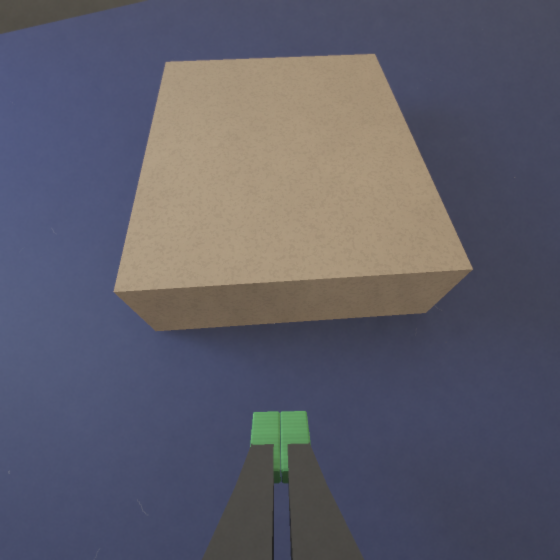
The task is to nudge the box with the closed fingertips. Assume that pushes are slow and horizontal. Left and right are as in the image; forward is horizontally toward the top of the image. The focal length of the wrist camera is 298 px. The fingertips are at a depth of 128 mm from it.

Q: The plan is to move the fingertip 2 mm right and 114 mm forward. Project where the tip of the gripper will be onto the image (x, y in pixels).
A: [282, 214]

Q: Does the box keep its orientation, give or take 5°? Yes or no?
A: Yes
